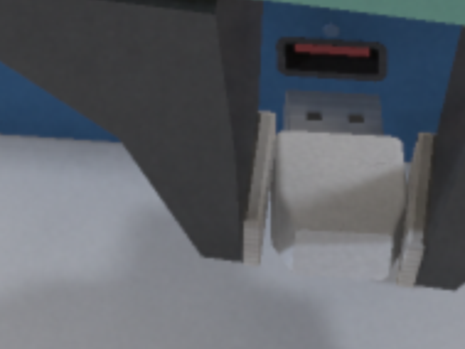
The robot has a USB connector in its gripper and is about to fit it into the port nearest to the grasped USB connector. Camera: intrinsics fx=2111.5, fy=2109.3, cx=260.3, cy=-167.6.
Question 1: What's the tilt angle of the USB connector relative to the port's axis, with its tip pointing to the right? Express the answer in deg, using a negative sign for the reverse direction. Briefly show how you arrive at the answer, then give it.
Tip at (331, 105)
20 mm back along its center line: (338, 202)
If it were straight, that would be at (316, 222)
The difference has a component of 18.8 px to the right
At about 8.34 px/mm, that's 18.8 / 8.34 = 2.3 mm
Its rear end leans asin(2.3 / 20) = 7° that way, so its tip points to the left
Final answer: -7
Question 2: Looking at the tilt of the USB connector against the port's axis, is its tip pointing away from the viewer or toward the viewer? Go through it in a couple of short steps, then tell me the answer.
If it were straight, the USB connector would be seen about 45° from end-on
It's seen about 35° from end-on
Its rear end leans 45 - 35 = 10° toward the viewer, so its tip points away from the viewer
Final answer: Away
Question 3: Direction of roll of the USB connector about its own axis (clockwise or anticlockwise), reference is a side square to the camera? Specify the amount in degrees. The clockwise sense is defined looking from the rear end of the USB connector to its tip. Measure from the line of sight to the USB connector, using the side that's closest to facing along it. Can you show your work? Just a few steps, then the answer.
Across its tip, its midline runs from (284, 102) to (378, 108)
Square to the camera, that would run from (284, 108) to (378, 102)
So it's rolled about 8° clockwise
Final answer: 8° clockwise
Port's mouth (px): (331, 59)
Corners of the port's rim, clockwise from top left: (284, 42), (378, 48), (378, 75), (285, 69)
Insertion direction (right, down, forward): [0.12, -0.60, 0.79]
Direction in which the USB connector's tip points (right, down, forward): [-0.01, -0.47, 0.88]
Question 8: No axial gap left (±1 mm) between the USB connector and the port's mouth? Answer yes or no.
No
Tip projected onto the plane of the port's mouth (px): (337, 60)
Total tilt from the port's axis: 12°
